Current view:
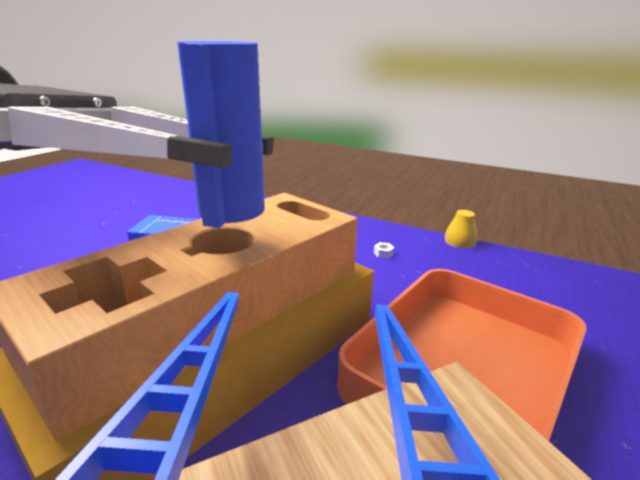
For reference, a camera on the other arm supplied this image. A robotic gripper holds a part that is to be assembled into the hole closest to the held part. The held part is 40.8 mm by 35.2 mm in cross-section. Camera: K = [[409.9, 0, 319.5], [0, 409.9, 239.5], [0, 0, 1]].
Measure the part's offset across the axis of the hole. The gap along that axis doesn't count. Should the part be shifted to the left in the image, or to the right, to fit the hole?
It should be shifted to the left.
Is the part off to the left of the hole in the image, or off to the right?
It's off to the right.
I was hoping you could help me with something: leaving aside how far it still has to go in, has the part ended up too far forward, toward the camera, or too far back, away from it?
forward
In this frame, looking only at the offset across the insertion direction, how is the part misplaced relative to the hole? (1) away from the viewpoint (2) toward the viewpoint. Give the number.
2
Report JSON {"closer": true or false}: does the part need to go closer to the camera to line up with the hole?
{"closer": false}
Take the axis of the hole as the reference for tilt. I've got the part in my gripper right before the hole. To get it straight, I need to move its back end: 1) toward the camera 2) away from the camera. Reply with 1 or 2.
2
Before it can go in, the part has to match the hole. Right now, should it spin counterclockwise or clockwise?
clockwise
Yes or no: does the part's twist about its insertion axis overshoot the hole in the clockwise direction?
No
